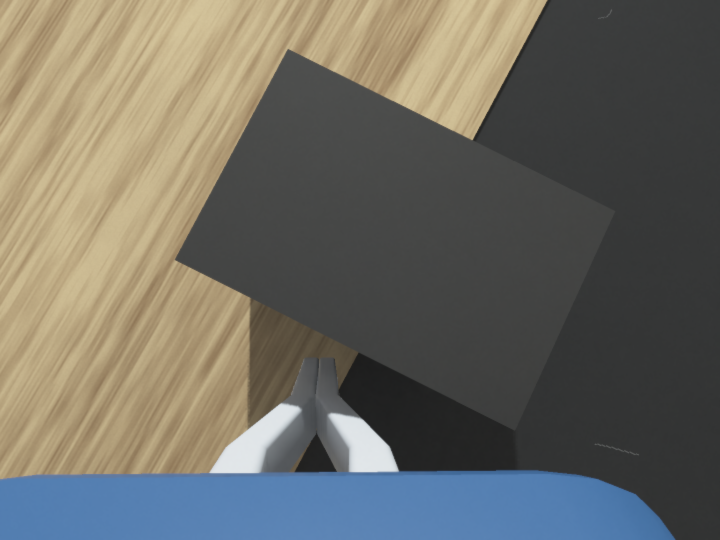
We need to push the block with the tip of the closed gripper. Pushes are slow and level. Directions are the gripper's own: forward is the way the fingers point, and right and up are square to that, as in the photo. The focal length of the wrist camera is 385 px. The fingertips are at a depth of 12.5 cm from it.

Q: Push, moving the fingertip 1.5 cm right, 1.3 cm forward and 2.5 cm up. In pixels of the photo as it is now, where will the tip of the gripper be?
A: (365, 289)

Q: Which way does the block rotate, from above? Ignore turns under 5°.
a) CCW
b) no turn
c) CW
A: b
